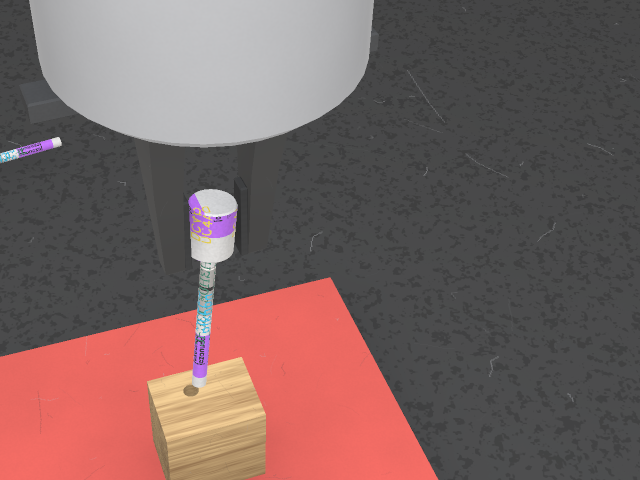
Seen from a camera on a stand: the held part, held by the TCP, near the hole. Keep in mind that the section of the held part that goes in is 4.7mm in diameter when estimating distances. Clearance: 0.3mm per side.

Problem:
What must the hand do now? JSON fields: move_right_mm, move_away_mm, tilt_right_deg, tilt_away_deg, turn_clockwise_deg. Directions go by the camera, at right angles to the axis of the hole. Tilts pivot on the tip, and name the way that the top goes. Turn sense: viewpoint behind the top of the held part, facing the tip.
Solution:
{"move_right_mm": -2.8, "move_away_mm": 14.7, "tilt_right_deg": -6, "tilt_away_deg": -8, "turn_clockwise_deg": 0}

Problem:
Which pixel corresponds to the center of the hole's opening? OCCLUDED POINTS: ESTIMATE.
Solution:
(190, 390)

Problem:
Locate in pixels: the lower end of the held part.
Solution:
(198, 382)

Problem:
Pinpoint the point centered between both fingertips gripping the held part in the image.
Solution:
(213, 257)

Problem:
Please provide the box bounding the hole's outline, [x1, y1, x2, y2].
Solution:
[183, 384, 198, 396]

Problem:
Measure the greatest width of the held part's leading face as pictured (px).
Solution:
14

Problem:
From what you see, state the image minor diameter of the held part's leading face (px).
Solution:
10

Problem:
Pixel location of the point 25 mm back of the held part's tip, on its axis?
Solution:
(203, 323)

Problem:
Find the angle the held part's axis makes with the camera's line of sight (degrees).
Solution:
47

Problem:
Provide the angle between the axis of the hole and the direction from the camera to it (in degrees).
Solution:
39

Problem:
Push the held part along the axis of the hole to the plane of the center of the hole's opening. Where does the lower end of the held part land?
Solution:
(201, 423)

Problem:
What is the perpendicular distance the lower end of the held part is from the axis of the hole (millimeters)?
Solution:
14.9
